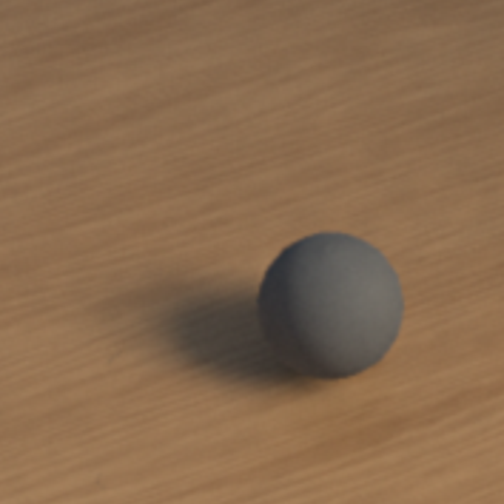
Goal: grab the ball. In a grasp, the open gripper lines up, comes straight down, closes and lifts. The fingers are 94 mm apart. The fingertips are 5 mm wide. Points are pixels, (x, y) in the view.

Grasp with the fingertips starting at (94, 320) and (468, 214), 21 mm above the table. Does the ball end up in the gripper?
No
